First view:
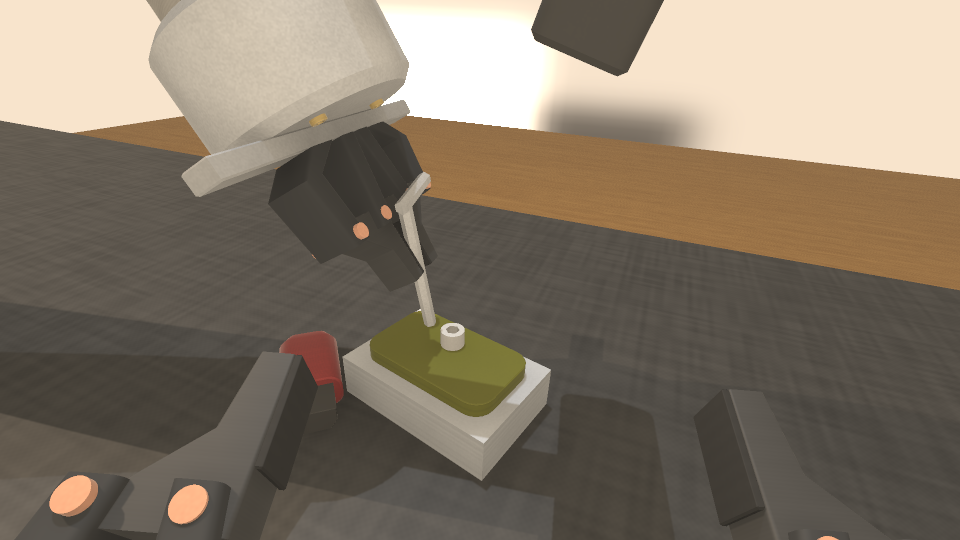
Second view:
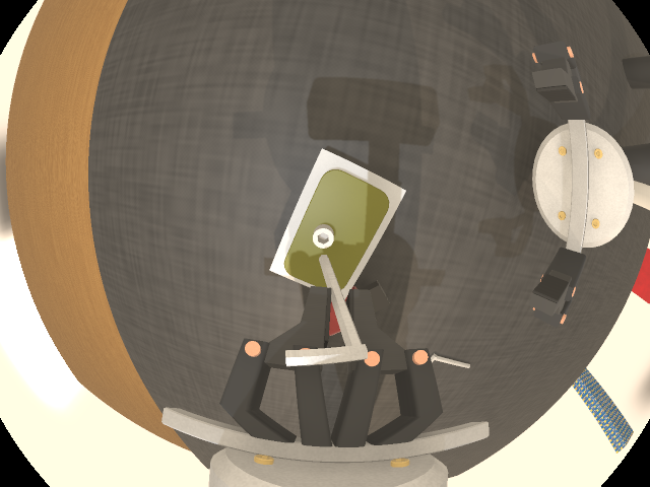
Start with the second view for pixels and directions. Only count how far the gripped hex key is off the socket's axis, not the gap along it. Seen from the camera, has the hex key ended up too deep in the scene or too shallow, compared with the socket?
Too deep
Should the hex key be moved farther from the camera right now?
No
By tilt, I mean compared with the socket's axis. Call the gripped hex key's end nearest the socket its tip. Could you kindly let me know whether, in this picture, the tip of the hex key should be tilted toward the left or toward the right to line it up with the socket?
The tip should be tilted toward the right.
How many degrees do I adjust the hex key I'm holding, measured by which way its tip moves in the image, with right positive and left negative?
12°
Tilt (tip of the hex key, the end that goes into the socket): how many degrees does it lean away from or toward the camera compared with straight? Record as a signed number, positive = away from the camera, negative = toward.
-4°
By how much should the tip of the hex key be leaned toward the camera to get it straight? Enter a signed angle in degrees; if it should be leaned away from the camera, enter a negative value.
-4°
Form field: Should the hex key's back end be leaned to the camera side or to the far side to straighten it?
The back end should be leaned 4° to the camera side.
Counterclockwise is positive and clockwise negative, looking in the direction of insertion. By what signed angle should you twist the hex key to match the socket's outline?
-20°
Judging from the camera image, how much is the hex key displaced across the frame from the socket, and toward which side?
1.0 mm toward the right
